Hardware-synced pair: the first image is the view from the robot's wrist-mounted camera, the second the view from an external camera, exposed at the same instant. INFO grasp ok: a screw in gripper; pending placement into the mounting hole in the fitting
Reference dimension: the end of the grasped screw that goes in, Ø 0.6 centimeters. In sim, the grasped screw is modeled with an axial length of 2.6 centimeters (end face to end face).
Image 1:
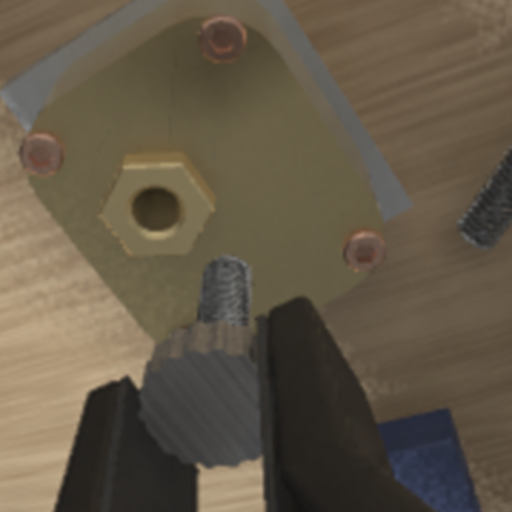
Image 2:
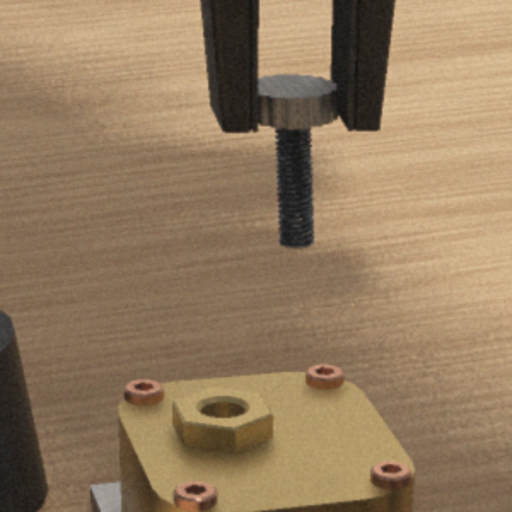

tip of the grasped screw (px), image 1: (227, 276)
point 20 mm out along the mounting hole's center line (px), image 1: (144, 279)
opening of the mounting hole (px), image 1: (155, 212)
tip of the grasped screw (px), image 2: (296, 243)
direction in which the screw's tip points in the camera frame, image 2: [-0.05, 0.89, 0.45]
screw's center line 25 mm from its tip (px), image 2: (292, 94)
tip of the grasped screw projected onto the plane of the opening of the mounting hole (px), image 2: (294, 403)
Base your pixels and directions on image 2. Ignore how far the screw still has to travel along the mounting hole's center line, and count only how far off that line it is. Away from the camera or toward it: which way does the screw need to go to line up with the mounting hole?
toward
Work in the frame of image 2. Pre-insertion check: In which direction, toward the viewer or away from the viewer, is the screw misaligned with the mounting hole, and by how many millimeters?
Away from the viewer, 1.8 mm
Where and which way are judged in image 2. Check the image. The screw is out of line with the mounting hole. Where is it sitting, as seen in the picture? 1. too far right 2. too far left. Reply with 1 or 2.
1
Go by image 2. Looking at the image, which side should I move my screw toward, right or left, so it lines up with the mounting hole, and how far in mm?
Left, 12.0 mm
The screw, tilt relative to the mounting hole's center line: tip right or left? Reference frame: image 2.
right
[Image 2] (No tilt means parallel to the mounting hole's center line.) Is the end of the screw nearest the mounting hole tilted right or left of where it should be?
right
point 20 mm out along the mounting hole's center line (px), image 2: (222, 296)
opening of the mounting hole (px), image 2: (222, 406)
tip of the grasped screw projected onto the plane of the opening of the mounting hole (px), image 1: (228, 177)
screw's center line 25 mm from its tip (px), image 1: (214, 403)
